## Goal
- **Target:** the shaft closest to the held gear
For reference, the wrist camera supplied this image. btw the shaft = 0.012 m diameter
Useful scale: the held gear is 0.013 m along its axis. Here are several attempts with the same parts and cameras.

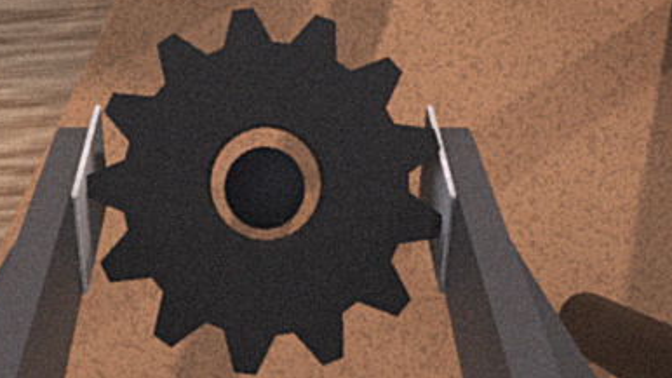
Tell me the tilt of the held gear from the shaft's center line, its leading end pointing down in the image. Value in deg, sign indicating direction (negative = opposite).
0

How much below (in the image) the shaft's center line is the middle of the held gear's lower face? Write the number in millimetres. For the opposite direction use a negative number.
-1

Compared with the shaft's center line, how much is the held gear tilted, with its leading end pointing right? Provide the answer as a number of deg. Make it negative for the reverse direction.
-2

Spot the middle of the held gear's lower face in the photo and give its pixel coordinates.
(265, 183)

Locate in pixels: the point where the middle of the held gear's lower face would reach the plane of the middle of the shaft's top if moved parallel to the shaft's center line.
(268, 182)

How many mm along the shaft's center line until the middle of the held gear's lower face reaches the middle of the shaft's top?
Can't tell exactly from nearly end-on: probably 2 to 17 mm. A side view would settle it.

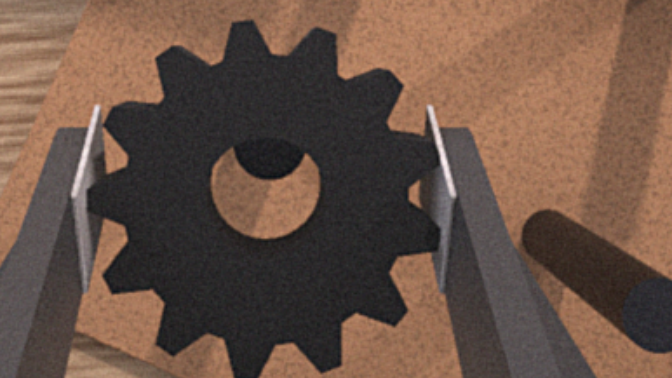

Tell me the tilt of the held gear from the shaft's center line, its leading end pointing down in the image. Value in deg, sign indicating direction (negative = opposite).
1

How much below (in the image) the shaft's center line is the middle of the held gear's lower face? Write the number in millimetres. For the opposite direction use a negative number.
2

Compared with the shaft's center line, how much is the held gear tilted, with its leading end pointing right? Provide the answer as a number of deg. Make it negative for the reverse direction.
0

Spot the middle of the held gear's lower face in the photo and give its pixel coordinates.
(265, 183)

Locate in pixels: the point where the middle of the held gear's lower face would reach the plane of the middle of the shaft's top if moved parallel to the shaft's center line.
(265, 158)

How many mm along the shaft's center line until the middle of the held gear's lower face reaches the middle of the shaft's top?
Can't tell exactly from nearly end-on: probably 15 to 32 mm. A side view would settle it.

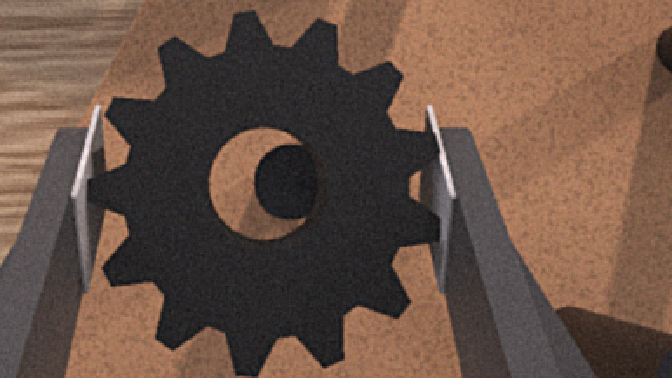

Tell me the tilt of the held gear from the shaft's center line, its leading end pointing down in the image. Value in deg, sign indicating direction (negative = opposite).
-5

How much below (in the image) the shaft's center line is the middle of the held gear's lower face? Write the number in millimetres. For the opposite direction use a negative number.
1

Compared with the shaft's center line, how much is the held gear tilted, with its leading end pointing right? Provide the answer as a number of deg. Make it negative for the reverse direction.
-1

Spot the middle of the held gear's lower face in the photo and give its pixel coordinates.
(263, 183)

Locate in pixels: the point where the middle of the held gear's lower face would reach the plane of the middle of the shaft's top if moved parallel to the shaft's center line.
(263, 188)

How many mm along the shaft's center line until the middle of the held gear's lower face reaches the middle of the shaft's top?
Can't tell exactly from nearly end-on: probably 13 to 30 mm. A side view would settle it.

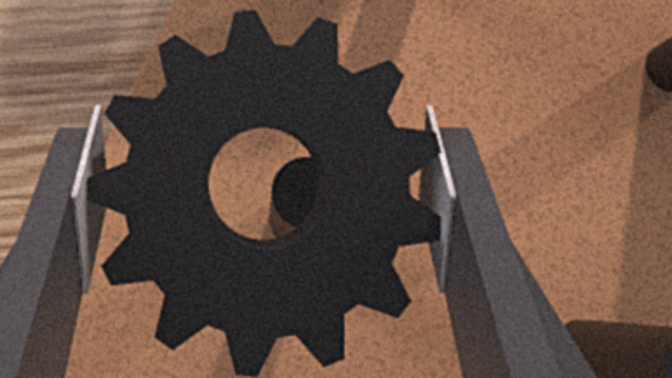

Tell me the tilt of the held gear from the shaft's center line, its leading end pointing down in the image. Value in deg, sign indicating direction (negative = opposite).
-8

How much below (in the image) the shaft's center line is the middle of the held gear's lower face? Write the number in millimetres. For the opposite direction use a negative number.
2

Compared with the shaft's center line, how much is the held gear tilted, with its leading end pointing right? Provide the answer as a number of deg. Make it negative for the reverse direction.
-2

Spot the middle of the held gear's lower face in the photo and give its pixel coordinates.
(263, 183)

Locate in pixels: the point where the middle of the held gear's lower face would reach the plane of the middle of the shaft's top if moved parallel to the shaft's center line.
(263, 204)

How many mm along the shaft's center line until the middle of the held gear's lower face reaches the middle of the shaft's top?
Can't tell exactly from nearly end-on: probably 21 to 39 mm. A side view would settle it.

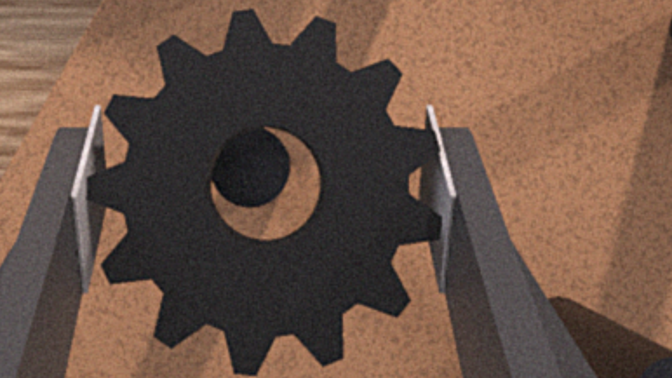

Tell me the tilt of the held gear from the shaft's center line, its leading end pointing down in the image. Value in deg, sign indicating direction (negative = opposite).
0

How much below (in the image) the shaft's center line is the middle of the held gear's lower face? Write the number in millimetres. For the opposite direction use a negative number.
2

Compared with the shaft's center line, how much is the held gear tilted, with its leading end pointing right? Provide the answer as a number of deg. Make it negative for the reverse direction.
-2

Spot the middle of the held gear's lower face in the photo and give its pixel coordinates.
(265, 183)

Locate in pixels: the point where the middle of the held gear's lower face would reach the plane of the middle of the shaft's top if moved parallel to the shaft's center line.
(267, 181)

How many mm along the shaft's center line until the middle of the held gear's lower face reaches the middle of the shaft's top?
Can't tell exactly from nearly end-on: probably 3 to 18 mm. A side view would settle it.

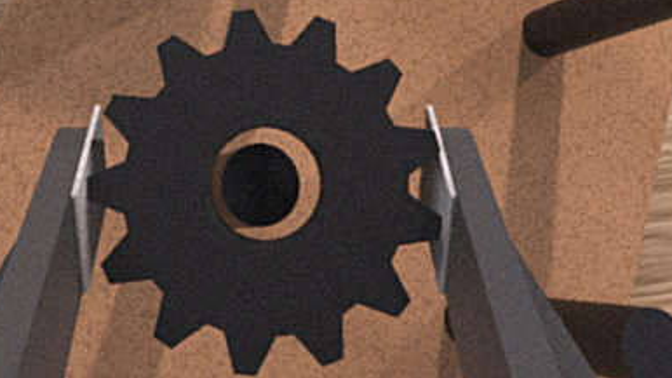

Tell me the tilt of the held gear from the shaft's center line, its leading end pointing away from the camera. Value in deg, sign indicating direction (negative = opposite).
17

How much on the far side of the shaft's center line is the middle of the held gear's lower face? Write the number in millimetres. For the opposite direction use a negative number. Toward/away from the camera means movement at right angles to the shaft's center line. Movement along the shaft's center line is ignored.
-2

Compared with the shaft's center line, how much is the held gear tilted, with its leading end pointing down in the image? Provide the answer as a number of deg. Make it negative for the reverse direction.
-2

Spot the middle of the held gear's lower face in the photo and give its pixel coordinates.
(265, 183)

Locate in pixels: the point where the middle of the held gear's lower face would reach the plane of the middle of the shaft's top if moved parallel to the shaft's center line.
(246, 187)

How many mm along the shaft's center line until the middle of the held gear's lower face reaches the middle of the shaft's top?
9 mm

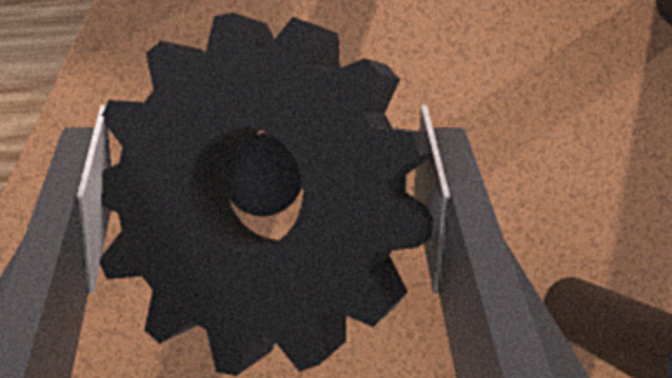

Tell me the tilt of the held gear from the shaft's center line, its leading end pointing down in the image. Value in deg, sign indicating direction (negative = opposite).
-2

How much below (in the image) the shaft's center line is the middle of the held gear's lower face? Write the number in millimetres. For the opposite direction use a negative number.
1

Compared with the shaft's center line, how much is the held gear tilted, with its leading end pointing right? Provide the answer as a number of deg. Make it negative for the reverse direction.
19

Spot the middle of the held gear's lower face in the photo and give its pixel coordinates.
(278, 183)

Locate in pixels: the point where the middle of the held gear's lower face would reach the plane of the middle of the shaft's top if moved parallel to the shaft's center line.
(277, 181)

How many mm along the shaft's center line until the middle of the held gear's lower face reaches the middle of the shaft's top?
Can't tell exactly from nearly end-on: probably 0 to 15 mm. A side view would settle it.

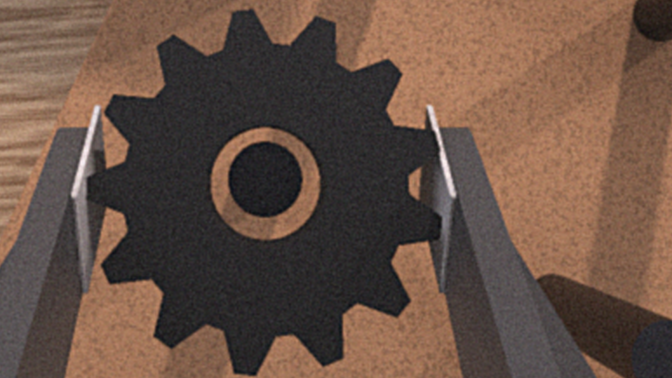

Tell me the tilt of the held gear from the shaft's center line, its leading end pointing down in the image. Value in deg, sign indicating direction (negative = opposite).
0

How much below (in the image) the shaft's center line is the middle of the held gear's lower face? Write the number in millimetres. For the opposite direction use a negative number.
0

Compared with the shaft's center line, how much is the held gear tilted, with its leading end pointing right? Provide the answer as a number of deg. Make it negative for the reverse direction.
0

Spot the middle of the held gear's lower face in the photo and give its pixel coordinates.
(265, 183)

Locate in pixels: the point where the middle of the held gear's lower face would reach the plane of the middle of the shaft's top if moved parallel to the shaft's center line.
(265, 179)

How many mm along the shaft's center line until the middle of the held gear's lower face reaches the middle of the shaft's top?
Can't tell exactly from nearly end-on: probably 14 to 30 mm. A side view would settle it.
